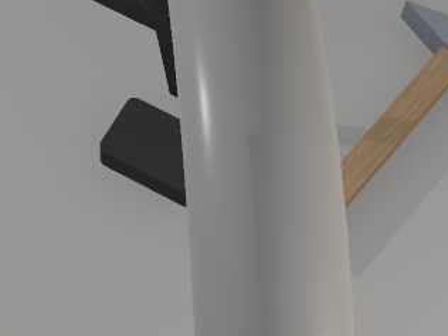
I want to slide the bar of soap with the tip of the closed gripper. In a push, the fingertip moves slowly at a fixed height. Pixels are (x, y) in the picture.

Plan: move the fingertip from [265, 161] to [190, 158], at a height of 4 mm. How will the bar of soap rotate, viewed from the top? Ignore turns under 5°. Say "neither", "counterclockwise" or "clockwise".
neither
